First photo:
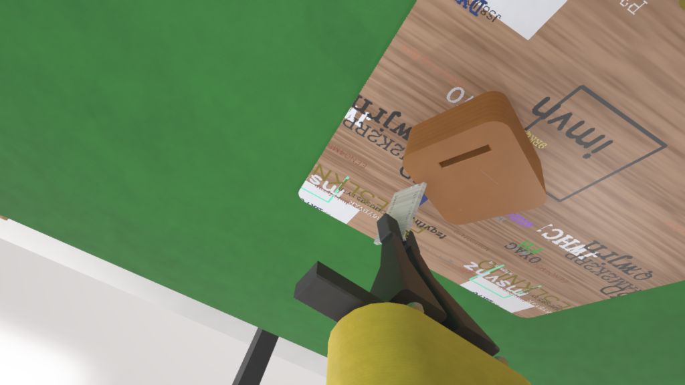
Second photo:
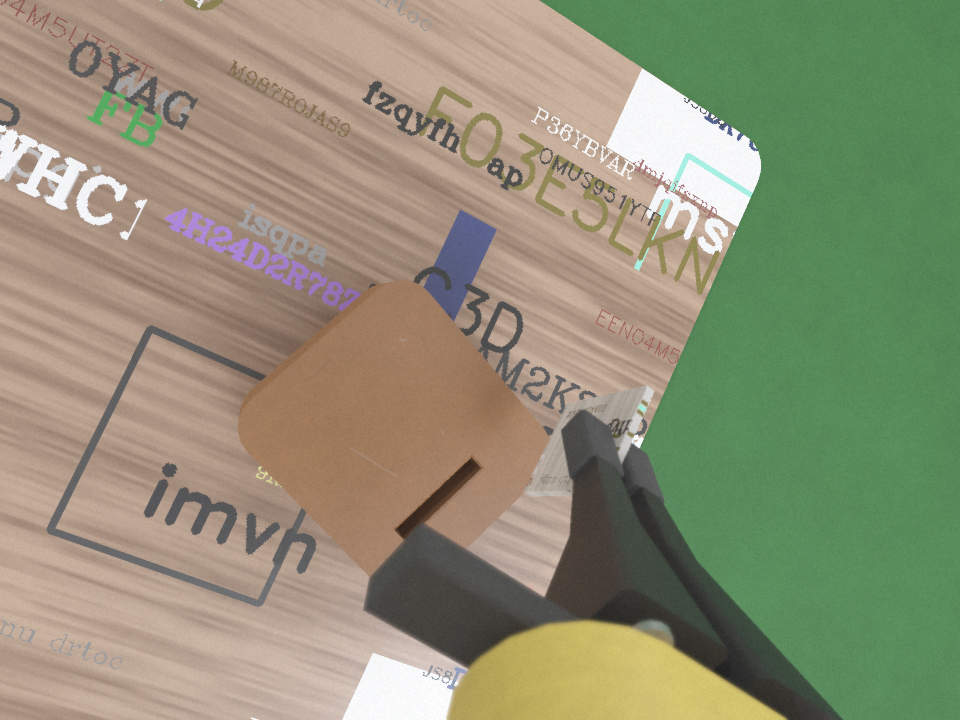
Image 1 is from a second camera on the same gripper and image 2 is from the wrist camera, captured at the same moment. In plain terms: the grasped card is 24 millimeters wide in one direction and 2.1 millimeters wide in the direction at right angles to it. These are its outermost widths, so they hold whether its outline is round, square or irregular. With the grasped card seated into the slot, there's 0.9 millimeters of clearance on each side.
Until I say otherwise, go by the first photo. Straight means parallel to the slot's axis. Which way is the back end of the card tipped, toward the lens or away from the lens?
Away from the lens
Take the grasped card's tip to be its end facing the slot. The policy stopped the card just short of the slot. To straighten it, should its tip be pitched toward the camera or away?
Its tip should be pitched away from the camera.
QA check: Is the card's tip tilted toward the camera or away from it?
The tip is tilted 12° toward the camera.
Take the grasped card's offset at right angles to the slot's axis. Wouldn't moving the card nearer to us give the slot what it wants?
Yes
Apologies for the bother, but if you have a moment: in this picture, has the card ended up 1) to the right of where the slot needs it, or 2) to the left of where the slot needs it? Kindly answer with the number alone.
2
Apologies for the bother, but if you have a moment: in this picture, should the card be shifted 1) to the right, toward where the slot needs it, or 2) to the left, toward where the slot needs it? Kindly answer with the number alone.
1
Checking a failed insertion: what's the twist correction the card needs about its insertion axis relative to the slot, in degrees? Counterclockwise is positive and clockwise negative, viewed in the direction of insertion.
-14°
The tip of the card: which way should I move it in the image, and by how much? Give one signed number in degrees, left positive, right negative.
10°
